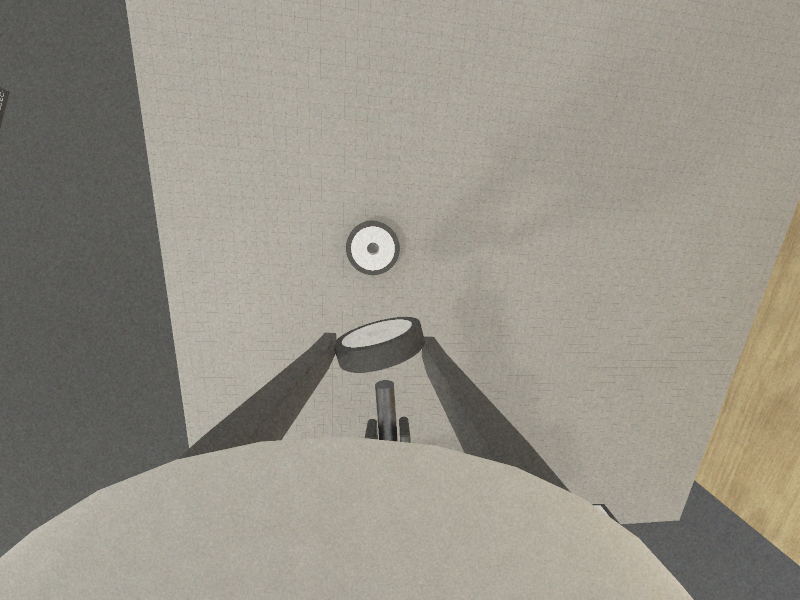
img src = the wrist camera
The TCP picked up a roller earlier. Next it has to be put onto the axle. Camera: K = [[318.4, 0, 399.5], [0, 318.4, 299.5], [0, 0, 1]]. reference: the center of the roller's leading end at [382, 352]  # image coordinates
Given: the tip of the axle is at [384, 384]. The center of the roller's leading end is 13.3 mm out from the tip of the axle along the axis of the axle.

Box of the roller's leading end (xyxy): [339, 335, 425, 373]
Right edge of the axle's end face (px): [393, 383]
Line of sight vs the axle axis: 64°
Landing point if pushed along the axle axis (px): [384, 376]
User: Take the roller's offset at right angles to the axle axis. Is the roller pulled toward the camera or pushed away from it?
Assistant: pushed
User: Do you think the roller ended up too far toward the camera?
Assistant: No
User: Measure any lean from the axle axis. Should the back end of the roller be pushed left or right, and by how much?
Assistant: Right, 11°
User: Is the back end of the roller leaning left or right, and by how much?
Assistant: Left, 11°
